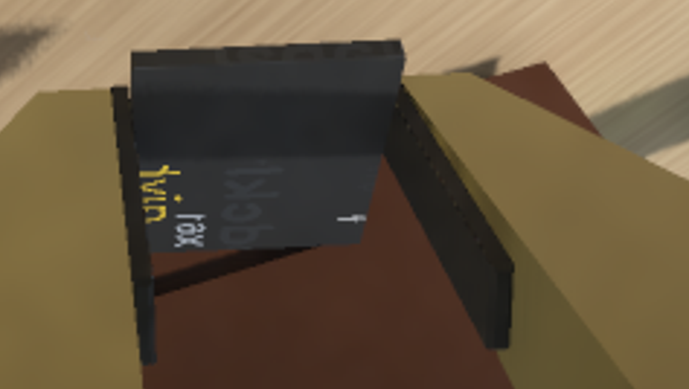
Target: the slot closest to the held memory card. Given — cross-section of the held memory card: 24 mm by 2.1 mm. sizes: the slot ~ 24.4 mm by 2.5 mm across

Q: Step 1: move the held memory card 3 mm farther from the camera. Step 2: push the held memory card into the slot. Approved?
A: Not yet. Turn the held memory card 15° counterclockwise, as seen from its tail end. Then make that move, and push it straight in.
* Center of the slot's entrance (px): (238, 259)
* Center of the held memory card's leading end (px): (244, 240)
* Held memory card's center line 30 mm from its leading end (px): (266, 67)
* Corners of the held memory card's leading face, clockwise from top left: (130, 236), (355, 226), (359, 245), (132, 255)
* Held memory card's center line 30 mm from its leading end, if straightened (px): (266, 67)
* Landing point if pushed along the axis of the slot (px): (239, 281)
